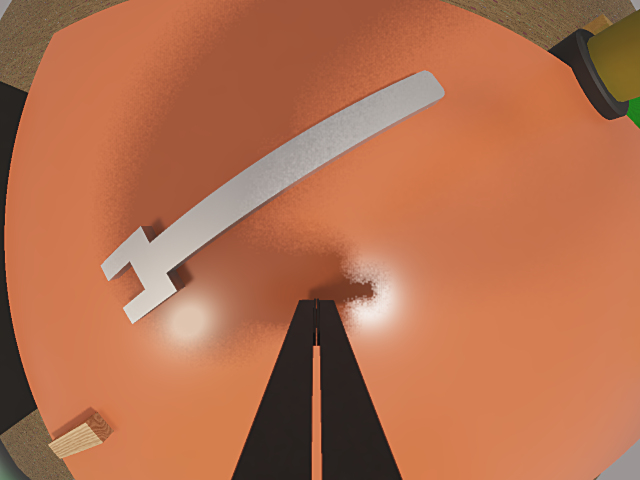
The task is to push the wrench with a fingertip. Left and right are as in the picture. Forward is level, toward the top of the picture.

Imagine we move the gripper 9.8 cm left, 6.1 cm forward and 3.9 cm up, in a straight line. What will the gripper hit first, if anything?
Nothing
